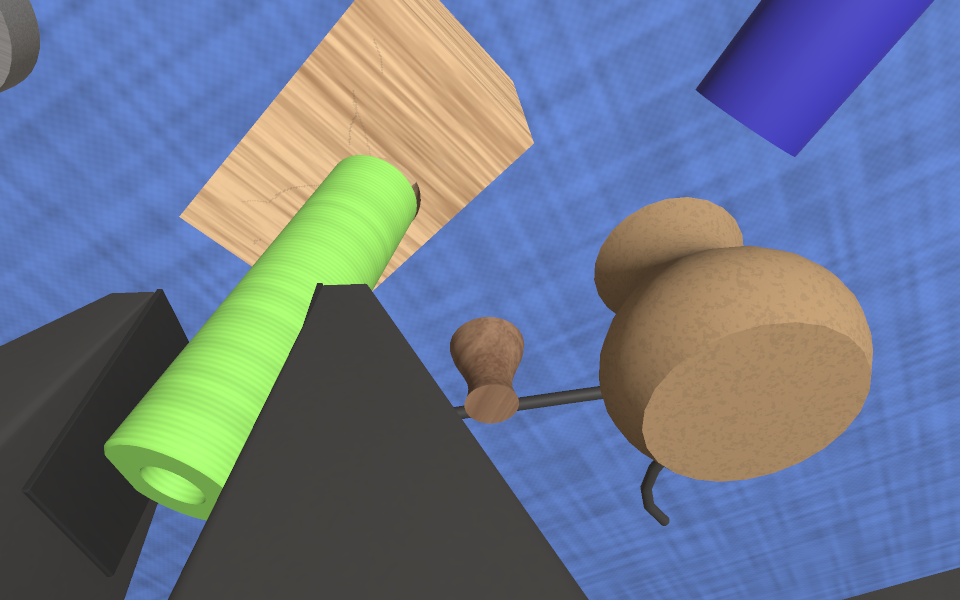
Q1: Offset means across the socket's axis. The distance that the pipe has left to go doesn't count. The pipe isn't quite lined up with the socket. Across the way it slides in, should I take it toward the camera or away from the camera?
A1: away
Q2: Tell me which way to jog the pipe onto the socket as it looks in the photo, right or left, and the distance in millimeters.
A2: Right, 0.9 millimeters
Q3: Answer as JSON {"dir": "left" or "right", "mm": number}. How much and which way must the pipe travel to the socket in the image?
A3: {"dir": "right", "mm": 0.9}
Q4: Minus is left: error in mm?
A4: -0.9 mm
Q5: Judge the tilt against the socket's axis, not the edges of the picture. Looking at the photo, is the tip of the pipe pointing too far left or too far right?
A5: It's pointing too far right.
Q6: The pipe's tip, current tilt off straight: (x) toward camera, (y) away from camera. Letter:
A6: x
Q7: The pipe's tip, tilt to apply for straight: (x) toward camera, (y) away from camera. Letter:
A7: y
